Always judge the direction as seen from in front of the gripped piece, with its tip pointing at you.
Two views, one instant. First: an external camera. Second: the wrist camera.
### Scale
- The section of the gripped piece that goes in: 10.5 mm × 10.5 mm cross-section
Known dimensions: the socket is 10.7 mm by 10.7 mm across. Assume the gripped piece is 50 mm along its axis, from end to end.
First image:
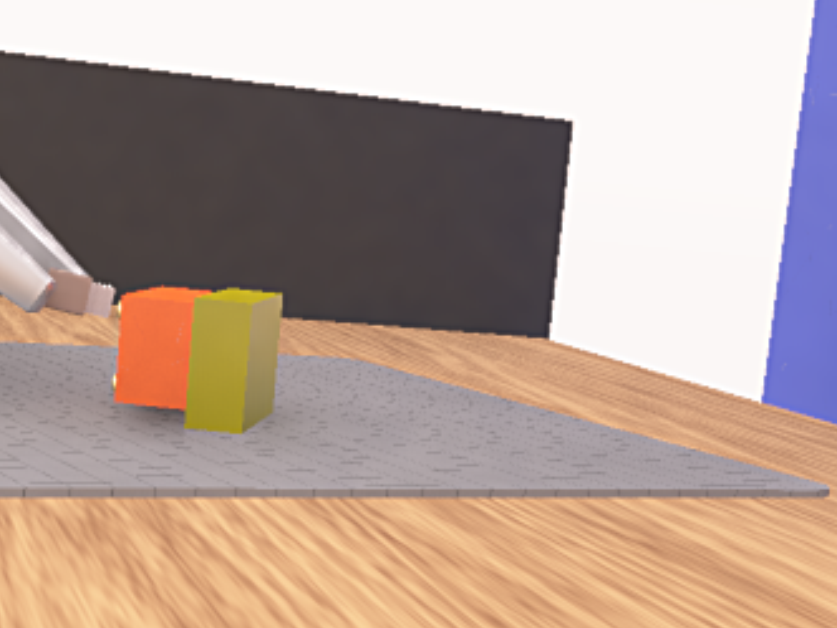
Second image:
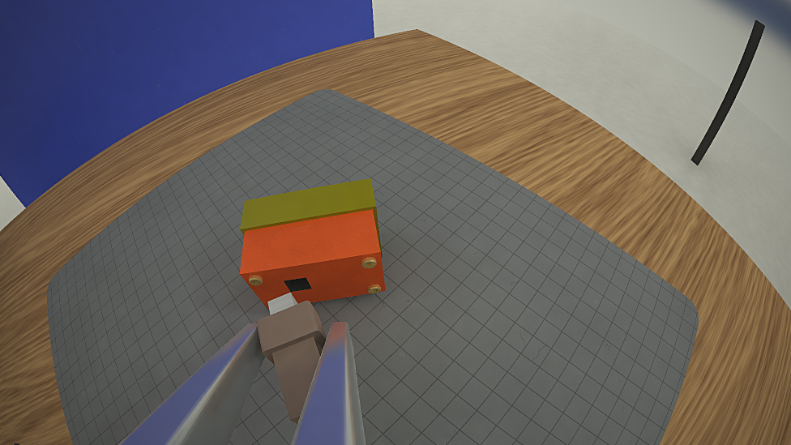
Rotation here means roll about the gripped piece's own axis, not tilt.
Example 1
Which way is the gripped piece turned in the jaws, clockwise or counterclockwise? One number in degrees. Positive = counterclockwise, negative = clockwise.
-3
